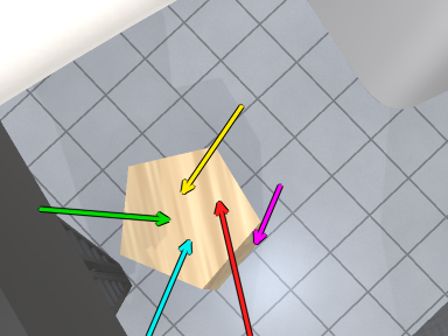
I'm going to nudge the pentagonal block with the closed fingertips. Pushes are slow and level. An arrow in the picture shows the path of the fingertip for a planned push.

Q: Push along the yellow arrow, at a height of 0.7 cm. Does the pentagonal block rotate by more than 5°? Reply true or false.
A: true
